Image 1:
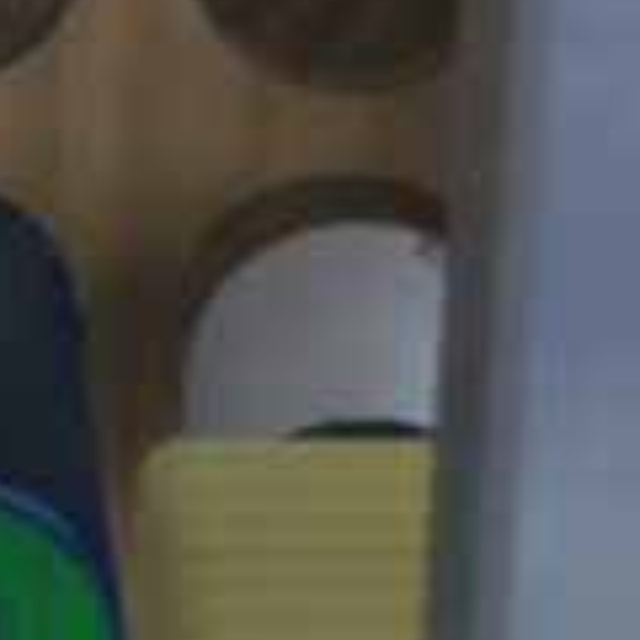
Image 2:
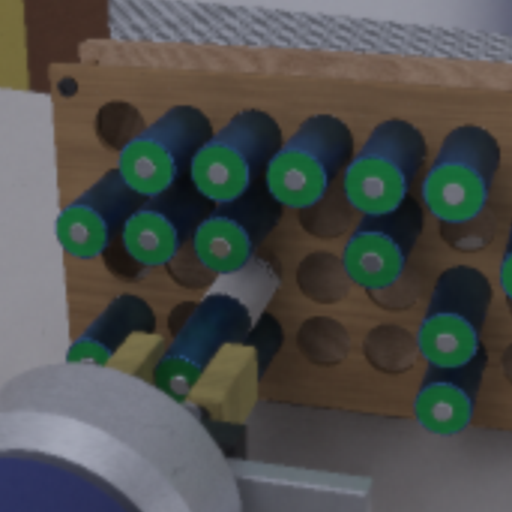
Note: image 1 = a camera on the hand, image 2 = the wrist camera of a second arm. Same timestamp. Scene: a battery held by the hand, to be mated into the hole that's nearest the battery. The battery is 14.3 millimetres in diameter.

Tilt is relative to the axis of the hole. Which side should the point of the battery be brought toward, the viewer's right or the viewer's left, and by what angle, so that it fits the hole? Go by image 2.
The viewer's left, 2°
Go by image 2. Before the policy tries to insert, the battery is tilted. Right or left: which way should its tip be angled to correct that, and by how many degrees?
Left, 2 degrees
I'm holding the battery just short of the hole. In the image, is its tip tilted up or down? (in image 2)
Up
